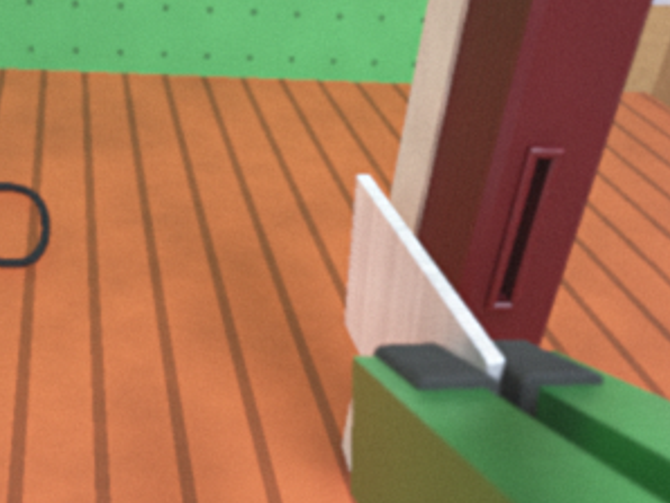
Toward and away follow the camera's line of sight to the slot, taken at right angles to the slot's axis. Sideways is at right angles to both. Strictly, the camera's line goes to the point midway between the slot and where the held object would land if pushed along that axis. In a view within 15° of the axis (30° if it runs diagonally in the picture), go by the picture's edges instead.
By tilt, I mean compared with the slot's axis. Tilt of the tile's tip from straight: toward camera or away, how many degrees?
Away, 2°
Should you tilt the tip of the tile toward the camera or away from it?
toward
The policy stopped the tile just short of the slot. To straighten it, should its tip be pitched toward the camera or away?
Its tip should be pitched toward the camera.
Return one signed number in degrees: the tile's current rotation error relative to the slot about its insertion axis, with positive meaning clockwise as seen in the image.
-4
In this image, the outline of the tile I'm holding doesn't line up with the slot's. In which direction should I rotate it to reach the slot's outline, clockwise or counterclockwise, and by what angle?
Clockwise, 4°.
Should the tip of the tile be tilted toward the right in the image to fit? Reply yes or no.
yes
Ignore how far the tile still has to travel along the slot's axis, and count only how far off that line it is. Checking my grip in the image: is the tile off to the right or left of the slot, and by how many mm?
Left, 29 mm
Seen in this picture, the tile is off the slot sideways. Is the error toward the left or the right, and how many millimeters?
Toward the left, 29 mm
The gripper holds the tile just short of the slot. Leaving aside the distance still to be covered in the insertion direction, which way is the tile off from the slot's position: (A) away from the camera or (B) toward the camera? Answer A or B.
B
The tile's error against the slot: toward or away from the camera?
Toward
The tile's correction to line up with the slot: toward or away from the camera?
Away
